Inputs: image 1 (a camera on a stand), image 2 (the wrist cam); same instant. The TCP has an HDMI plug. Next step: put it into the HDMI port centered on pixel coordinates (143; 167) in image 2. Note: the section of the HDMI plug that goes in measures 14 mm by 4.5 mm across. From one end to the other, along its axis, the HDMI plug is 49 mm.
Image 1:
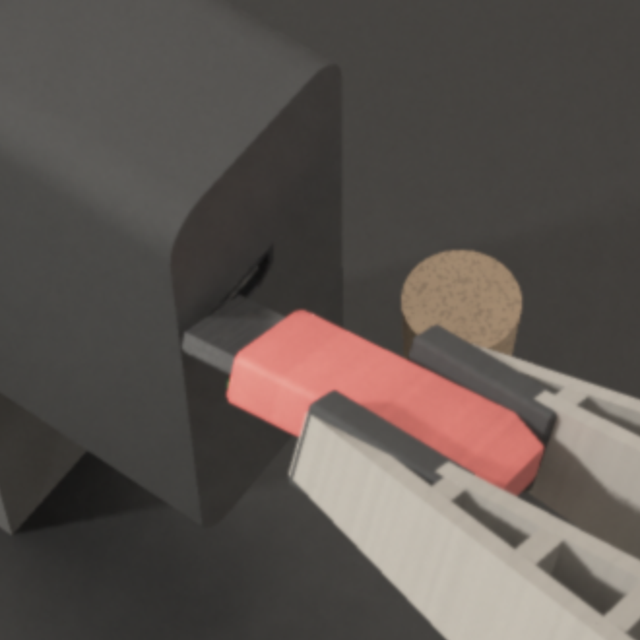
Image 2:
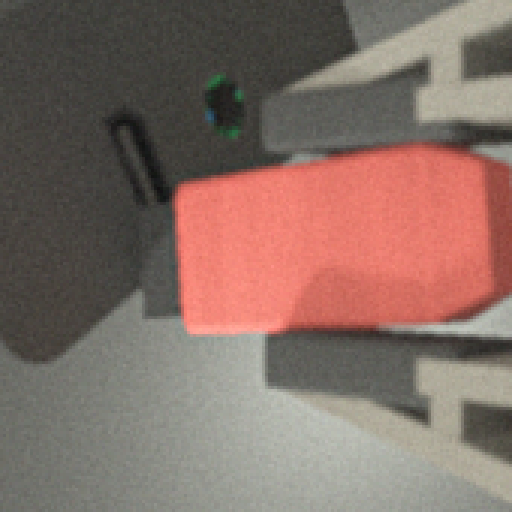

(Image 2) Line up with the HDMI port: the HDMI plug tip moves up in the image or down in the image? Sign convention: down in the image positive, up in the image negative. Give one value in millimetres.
-12.5
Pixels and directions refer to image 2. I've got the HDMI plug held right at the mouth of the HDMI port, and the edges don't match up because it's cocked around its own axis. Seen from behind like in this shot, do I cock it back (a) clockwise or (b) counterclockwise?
b
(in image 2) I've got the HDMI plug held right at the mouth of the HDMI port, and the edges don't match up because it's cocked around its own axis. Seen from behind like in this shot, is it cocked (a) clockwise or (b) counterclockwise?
a
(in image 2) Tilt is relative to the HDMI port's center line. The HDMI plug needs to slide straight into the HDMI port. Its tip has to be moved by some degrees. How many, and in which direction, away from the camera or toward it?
5 degrees, toward the camera.
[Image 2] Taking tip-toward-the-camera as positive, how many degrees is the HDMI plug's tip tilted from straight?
-5 degrees
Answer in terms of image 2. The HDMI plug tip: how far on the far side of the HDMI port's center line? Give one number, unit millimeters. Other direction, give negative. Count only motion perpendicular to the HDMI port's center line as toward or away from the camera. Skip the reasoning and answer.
-3.2
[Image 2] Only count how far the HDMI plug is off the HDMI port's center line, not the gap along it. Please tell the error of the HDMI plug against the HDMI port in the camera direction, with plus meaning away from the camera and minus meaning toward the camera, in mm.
-3.2 mm
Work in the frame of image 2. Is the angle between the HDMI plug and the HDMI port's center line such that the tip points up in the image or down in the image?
Down
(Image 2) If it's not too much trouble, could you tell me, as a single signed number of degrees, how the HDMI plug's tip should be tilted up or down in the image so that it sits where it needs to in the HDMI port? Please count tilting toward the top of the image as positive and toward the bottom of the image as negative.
+2°
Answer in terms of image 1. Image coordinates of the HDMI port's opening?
x=238, y=295
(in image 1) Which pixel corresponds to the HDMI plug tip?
x=208, y=326
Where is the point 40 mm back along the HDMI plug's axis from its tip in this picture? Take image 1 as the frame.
x=459, y=450
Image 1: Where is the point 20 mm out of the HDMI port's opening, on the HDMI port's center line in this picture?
x=351, y=365
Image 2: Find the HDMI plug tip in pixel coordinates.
x=152, y=263
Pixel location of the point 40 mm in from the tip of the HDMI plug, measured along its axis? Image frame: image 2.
x=418, y=235
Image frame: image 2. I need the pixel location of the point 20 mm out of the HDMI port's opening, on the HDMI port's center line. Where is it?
x=265, y=150
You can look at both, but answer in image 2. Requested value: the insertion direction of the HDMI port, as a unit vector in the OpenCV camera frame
[-0.73, 0.05, 0.68]
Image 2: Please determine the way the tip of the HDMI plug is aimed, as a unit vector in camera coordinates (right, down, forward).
[-0.66, 0.09, 0.74]
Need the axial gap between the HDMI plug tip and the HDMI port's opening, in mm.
3.0 mm
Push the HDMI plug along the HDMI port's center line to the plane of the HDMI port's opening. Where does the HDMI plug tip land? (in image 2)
x=135, y=264
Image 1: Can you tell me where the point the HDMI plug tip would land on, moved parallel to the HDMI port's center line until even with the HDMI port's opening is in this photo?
x=192, y=315
